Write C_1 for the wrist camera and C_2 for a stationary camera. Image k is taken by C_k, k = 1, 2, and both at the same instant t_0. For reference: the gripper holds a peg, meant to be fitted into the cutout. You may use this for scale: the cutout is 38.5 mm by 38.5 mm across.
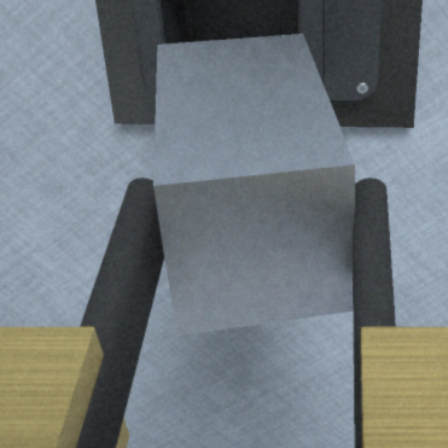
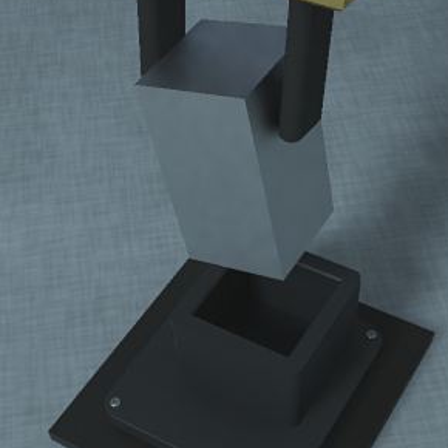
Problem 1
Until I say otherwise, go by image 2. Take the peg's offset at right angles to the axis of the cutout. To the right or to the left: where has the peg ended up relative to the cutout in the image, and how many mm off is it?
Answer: To the left, 1.1 mm
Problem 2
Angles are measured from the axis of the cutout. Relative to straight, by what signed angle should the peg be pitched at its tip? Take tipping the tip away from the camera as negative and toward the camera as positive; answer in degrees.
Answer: -7°
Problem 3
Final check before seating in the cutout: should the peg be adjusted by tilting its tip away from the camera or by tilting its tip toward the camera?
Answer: It should be adjusted by tilting its tip 7° away from the camera.
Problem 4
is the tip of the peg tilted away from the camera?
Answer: no
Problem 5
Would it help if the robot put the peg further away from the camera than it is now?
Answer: No
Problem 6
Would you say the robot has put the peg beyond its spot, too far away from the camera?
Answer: Yes
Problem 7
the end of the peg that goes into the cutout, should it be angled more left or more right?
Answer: left
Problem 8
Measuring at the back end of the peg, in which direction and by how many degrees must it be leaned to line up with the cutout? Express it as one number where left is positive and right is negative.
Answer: -9°
